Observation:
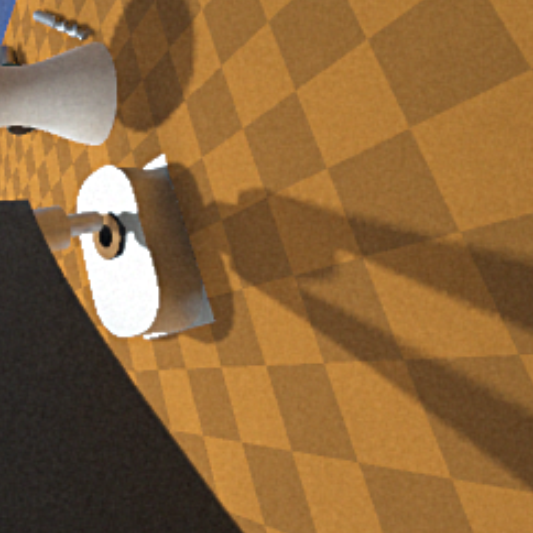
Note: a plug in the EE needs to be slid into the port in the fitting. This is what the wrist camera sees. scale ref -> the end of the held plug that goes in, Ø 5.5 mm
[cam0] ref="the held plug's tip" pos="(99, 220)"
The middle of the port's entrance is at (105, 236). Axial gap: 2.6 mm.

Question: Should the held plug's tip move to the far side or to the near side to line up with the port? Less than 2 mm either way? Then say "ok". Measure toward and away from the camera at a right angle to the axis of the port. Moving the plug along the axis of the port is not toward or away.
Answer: ok
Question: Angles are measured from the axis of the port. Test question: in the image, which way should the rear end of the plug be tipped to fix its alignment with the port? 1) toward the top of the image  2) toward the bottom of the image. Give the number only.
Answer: 1
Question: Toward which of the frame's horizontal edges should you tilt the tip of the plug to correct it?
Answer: Toward the bottom edge
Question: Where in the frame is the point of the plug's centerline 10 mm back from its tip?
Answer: (63, 226)
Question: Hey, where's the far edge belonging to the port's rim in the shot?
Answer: (98, 236)
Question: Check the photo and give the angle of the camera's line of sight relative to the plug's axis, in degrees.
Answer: 59 degrees
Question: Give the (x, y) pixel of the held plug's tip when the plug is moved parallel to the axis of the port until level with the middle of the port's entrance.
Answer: (107, 220)
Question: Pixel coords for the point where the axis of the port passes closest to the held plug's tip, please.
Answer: (96, 236)
